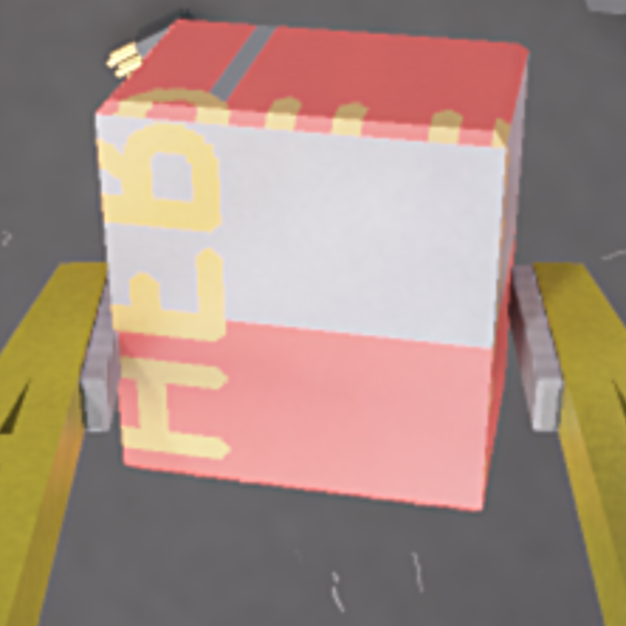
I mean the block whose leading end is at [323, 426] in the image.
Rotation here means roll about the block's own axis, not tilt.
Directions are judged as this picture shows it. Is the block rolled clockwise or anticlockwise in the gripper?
clockwise
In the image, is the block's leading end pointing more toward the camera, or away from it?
away
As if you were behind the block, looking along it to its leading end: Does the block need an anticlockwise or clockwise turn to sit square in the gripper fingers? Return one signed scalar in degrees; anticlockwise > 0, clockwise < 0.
+11.8
